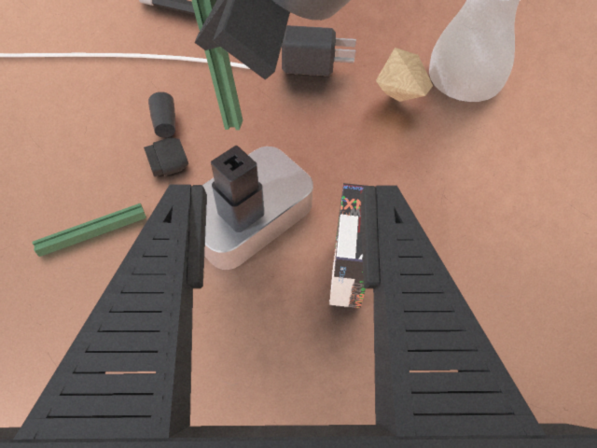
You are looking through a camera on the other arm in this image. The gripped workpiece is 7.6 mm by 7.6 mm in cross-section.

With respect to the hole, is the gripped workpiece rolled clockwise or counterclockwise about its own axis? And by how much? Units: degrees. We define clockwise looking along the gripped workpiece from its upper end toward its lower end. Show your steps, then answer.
Across its lower end, its midline runs from (226, 125) to (241, 125)
Matched to the hole, that would run from (229, 122) to (238, 128)
So it's rolled about 39° counterclockwise
So: 39° counterclockwise
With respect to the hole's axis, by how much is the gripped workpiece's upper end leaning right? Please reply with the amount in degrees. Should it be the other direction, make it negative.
-5
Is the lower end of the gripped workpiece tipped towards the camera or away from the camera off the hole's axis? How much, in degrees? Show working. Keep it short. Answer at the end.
Lower end at (234, 125)
50 mm back along its center line: (211, 32)
If it were straight, that would be at (223, 42)
The difference has a component of 12.4 px away from the camera
At about 1.56 px/mm, that's 12.4 / 1.56 = 7.9 mm
Its upper end leans asin(7.9 / 50) = 9° that way, so its lower end points towards the camera
So: 9° towards
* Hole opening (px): (233, 162)
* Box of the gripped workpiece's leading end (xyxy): [225, 120, 243, 130]
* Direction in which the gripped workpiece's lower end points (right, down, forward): [0.10, 0.65, 0.75]
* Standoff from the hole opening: 26.5 mm
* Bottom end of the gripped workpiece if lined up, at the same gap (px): (228, 128)
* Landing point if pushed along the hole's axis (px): (238, 159)
